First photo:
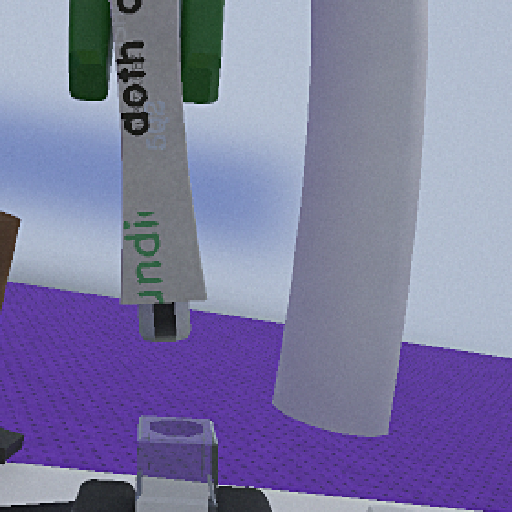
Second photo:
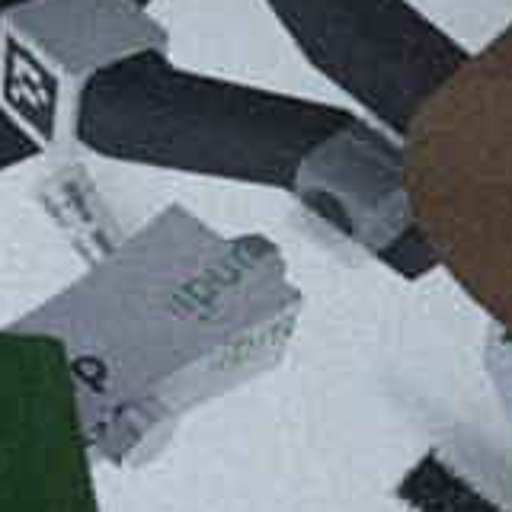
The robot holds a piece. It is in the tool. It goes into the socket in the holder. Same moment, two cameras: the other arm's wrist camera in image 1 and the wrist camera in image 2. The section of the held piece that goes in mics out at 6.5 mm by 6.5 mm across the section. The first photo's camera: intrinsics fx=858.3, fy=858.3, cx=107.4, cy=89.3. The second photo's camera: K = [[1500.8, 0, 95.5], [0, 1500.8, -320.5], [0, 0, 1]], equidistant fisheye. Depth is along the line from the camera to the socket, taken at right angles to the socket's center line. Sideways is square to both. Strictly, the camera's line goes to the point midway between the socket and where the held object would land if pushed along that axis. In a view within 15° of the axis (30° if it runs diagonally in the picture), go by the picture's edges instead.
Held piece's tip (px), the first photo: x=165, y=337
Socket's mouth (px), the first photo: x=176, y=427
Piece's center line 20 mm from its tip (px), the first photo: x=155, y=178
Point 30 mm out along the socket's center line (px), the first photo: x=183, y=186
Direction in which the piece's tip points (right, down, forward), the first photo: [0.06, 0.99, -0.08]
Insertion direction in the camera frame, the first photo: [-0.04, 1.00, -0.08]
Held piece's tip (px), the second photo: x=262, y=260
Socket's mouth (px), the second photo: x=326, y=218
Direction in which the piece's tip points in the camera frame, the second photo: [0.70, -0.15, 0.70]
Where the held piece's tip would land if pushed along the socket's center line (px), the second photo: x=331, y=207
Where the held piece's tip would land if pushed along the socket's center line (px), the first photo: x=162, y=426

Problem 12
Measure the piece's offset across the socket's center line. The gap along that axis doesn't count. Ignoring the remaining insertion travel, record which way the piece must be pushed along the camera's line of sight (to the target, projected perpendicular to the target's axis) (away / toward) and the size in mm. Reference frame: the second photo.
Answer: Away, 1.6 mm

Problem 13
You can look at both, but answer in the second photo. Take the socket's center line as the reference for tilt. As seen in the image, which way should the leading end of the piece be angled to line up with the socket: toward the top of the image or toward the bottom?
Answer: top

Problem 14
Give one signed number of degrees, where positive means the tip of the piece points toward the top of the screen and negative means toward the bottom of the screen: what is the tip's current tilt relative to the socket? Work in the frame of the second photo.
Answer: -3

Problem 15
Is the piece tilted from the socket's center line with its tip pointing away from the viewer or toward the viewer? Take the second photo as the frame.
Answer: Away

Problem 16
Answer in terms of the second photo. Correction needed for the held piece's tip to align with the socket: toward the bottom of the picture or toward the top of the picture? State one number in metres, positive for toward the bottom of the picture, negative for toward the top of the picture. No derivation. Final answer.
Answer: 0.0006

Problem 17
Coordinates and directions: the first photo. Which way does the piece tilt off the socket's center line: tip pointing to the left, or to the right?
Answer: Right

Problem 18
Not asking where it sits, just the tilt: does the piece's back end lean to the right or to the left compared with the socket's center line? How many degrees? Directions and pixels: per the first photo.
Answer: 5° left
